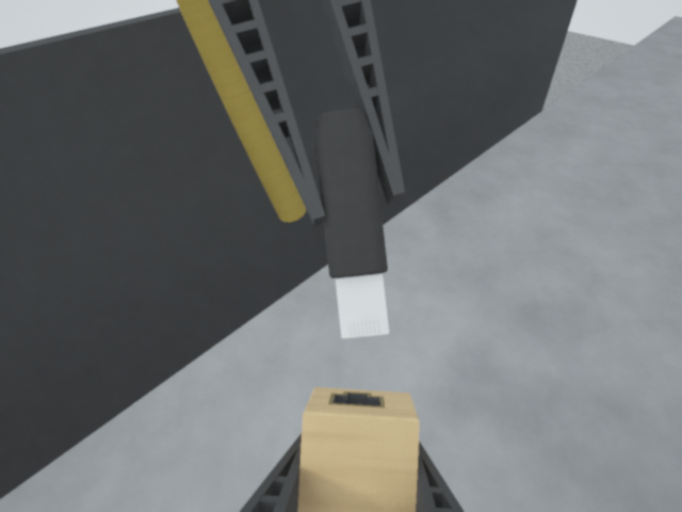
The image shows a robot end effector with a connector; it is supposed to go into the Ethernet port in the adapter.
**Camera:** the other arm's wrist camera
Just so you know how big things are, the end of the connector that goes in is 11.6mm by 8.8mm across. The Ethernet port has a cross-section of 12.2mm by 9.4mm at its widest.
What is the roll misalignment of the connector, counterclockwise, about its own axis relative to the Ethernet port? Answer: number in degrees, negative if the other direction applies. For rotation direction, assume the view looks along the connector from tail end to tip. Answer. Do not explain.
-1

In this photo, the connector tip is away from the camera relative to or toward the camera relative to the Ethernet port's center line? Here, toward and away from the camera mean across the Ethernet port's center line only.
toward

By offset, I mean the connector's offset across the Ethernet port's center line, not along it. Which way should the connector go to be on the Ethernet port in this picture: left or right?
left

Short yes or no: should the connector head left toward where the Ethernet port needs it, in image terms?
Yes

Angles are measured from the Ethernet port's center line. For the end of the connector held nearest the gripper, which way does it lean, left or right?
left
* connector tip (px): (365, 334)
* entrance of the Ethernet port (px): (356, 400)
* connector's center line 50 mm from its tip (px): (344, 138)
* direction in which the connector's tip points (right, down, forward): [0.11, 0.99, -0.03]

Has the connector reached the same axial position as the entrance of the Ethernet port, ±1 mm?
no
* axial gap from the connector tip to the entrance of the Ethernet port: 18.1 mm
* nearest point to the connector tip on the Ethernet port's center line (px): (360, 331)
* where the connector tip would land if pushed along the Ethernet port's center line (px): (362, 407)
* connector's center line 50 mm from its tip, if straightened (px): (375, 136)
